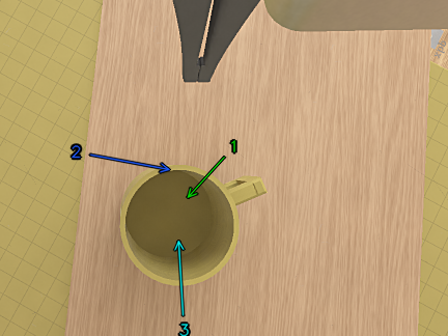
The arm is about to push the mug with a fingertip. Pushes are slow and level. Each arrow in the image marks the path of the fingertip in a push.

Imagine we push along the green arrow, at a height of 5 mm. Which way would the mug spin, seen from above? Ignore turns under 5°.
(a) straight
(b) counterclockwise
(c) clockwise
a
